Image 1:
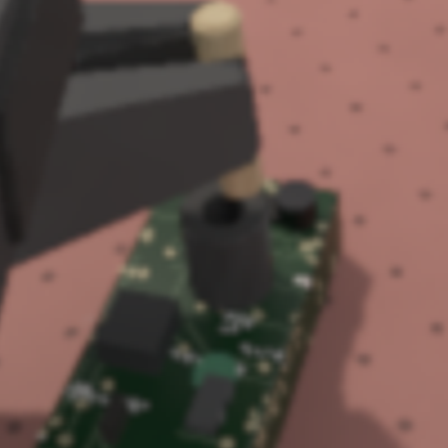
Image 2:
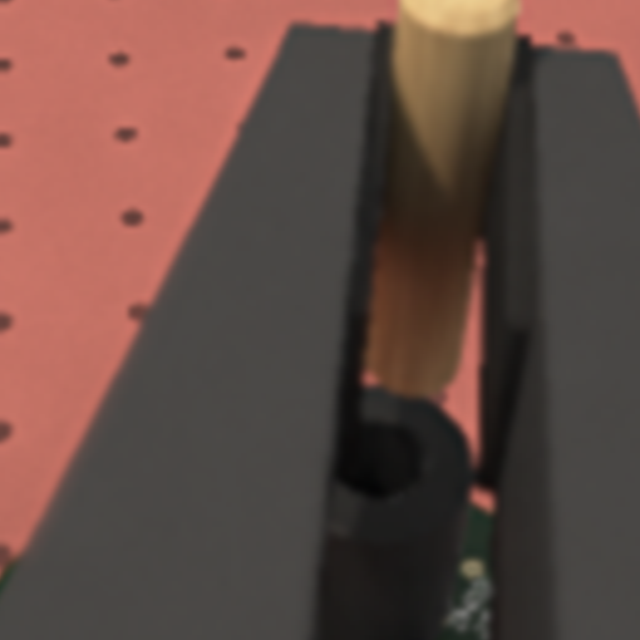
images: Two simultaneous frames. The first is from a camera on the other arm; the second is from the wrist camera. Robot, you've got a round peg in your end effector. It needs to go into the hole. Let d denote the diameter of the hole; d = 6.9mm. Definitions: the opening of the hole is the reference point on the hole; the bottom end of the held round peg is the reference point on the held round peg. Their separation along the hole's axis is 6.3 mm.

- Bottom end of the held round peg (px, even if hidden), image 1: (242, 185)
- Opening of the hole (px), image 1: (223, 209)
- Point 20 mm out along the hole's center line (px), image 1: (211, 114)
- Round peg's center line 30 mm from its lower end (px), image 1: (218, 32)
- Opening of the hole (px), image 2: (377, 456)
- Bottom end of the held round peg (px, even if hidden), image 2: (412, 365)
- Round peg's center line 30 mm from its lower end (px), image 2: (455, 30)
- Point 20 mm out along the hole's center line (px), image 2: (400, 256)
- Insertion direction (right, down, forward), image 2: [-0.06, 0.74, 0.67]
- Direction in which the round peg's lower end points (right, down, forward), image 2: [-0.05, 0.72, 0.70]
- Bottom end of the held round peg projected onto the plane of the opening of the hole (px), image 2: (404, 422)
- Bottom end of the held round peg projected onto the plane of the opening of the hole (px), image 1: (245, 213)
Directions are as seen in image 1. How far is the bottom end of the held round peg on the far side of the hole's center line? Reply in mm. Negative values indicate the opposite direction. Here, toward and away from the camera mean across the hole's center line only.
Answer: -1.5
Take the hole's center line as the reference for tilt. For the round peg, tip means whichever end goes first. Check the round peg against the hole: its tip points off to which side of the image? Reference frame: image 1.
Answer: Right
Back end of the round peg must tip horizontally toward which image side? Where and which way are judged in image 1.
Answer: Right
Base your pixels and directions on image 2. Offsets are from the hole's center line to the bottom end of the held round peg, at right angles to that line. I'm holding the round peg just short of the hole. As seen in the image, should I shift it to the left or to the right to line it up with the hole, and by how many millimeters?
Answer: To the left, 1.6 mm
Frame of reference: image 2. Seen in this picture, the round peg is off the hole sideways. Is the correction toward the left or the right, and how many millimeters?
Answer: Toward the left, 1.6 mm
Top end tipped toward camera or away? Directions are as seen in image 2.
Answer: toward
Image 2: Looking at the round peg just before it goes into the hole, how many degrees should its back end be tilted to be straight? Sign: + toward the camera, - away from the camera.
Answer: -2°
